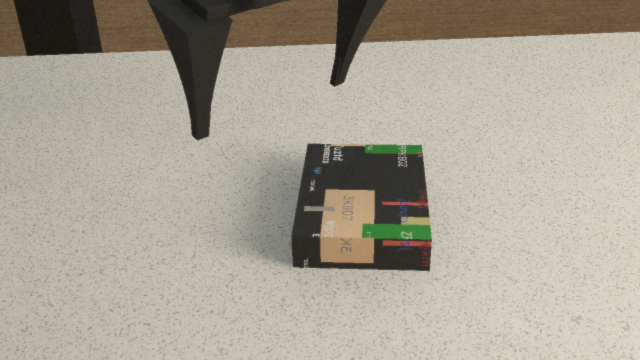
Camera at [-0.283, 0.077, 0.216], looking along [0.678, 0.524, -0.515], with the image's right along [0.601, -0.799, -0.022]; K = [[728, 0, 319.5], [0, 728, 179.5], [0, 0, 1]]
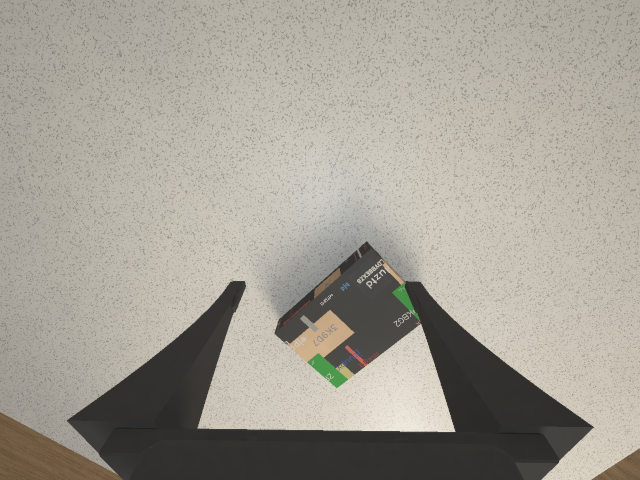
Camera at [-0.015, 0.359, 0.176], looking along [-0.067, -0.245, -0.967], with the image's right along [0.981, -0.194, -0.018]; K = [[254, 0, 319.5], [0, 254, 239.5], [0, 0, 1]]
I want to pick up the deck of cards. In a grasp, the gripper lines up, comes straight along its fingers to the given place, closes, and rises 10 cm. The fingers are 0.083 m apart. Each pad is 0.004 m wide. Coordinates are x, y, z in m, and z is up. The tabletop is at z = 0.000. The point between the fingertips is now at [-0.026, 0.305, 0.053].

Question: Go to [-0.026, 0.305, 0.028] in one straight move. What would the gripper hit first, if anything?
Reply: Nothing
